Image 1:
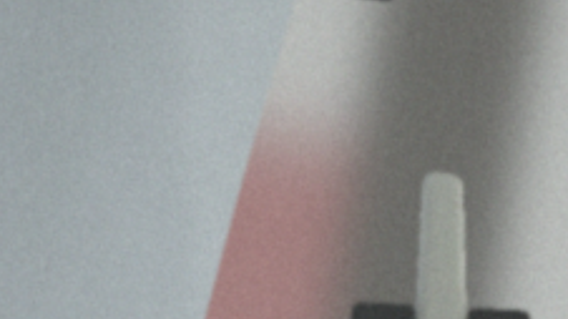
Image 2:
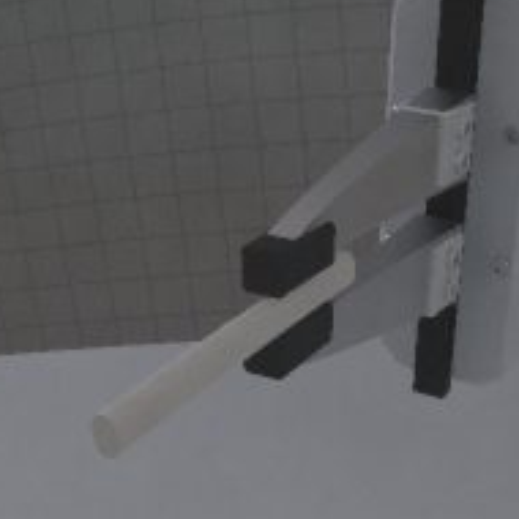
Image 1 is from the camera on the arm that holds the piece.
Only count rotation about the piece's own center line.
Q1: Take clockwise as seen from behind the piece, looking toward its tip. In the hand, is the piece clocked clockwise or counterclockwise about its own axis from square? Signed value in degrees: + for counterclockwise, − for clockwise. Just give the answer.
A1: -6
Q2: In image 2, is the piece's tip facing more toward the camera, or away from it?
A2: toward
